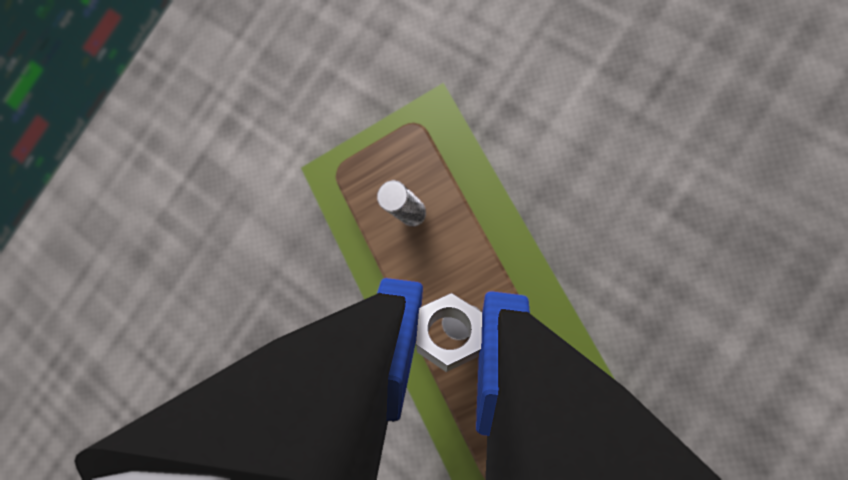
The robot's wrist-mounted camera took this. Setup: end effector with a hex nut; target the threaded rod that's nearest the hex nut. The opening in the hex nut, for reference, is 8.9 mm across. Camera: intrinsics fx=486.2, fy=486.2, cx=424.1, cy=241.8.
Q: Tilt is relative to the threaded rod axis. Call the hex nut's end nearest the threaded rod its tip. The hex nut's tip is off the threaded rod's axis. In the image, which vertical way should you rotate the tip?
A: Up
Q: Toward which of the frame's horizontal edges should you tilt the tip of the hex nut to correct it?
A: Toward the top edge
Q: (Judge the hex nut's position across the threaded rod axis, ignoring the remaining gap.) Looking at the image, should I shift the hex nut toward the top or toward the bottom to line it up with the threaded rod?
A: Shift it toward the top of the image.
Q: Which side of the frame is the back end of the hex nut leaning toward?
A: Right
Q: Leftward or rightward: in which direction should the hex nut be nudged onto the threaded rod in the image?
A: Rightward
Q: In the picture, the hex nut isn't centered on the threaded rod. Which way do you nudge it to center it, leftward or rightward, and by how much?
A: Rightward, 1.0 mm
